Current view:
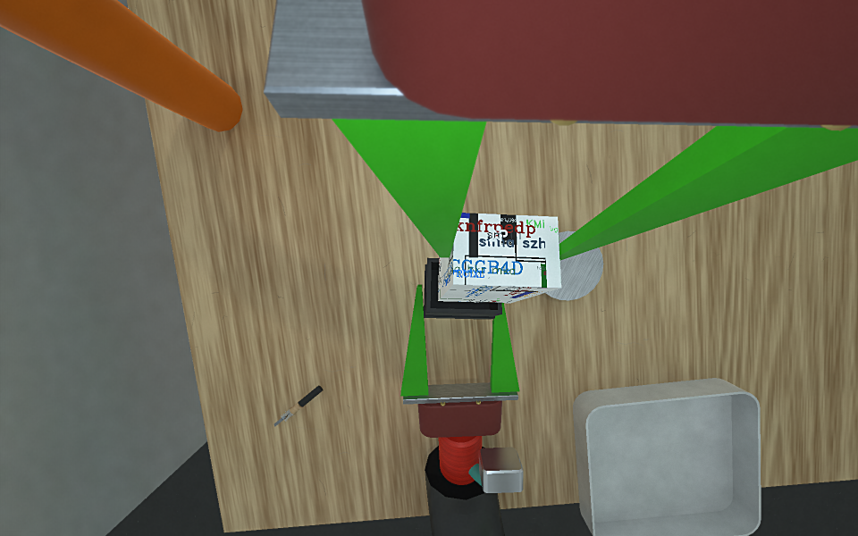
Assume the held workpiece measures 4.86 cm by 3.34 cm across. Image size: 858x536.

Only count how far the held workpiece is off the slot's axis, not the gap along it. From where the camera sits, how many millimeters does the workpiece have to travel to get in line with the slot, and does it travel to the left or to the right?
3.2 mm, to the left
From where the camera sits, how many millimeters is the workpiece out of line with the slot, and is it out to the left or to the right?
3.2 mm, to the right
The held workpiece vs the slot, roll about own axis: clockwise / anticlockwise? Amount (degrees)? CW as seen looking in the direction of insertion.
0°
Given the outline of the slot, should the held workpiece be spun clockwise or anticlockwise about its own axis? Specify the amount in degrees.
0°
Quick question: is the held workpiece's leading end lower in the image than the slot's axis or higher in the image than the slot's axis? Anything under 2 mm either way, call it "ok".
ok
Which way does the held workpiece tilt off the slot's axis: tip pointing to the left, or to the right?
Left
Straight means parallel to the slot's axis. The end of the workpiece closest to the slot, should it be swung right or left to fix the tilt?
It should be swung right.
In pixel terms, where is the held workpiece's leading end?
(474, 277)
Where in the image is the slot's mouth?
(464, 285)
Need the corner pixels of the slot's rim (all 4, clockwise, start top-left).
(431, 261), (497, 263), (498, 309), (430, 308)
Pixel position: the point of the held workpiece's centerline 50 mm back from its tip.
(492, 261)
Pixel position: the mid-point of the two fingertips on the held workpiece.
(499, 254)
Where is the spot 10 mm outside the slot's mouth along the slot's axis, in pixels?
(466, 283)
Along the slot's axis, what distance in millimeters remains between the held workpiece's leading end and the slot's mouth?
Can't tell exactly from nearly end-on: roughly 19 to 45 mm. A side view would settle it.
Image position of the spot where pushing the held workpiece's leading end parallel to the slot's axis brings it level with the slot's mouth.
(468, 283)
